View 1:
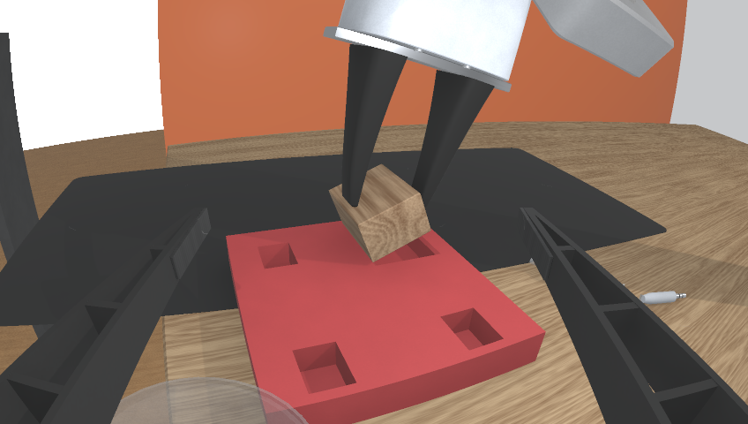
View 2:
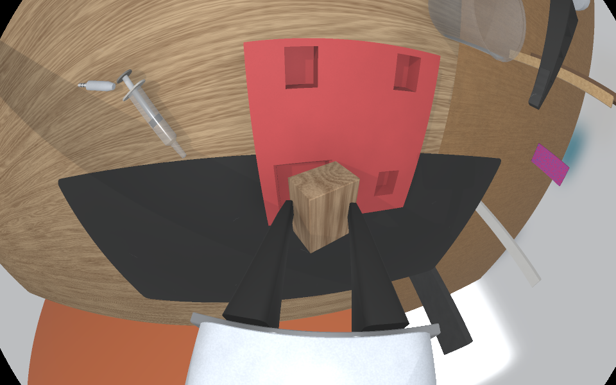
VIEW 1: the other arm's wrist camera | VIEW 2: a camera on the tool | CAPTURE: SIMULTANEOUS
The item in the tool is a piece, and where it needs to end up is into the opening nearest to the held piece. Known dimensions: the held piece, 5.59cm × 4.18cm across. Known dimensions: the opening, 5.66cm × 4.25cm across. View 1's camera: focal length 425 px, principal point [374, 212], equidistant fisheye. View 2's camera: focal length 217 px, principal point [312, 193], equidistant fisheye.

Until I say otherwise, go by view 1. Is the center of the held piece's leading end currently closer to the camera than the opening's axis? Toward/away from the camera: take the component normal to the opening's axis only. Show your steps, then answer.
View 1: leading end at [384, 227], opening at [389, 238]
View 2: leading end at [312, 197], opening at [304, 192]
Let g be the gap along the axis, d the offset away from view 1's camera, and s the offset to the right in view 1
s ≈ -4.1 mm
In view 1 it looks 6.9 mm out along the axis: 0.88 g + 0.47 d = 6.9
In view 2 it looks 6.1 mm across the axis (right is positive): -0.57 d - 0.82 s = 6.1
Solving: g = 10.4 mm, d = -4.8 mm
Answer: Yes
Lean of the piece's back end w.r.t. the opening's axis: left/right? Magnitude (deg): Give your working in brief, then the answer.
Leading end at [384, 227]
20 mm back along its center line: [375, 203]
If it were straight, that would be at [386, 199]
The difference has a component of 10.3 px left
At about 1.55 px/mm, that's 10.3 / 1.55 = 6.6 mm
Its back end leans asin(6.6 / 20) = 19° that way, so its leading end points right
Answer: Left, 19°
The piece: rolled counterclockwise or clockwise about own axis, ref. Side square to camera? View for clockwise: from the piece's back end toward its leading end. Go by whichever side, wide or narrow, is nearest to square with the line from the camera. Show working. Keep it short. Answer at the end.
Across its leading end, its midline runs from [357, 241] to [410, 213]
Square to the camera, that would run from [355, 237] to [412, 216]
So it's rolled about 14° counterclockwise
Answer: Counterclockwise
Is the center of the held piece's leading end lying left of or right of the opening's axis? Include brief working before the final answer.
Leading end at [384, 227], opening at [389, 238]
Gap along the axis ≈ 10.4 mm
Pushed straight in, it lands at [383, 241]
Its miss has a component of 6.0 px left
Scale that way ≈ 1.46 px/mm
Offset = 6.0 / 1.46 = 4.1 mm
Answer: Left
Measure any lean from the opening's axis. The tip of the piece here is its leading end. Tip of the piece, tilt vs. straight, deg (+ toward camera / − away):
-10°
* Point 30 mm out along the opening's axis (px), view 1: [392, 197]
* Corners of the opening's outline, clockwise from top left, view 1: [346, 224], [399, 217], [436, 252], [377, 263]
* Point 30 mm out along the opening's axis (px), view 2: [310, 217]
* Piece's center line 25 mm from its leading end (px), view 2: [330, 215]
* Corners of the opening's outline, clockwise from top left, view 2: [276, 167], [329, 162], [326, 213], [282, 218]
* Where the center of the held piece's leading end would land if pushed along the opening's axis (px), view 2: [310, 189]
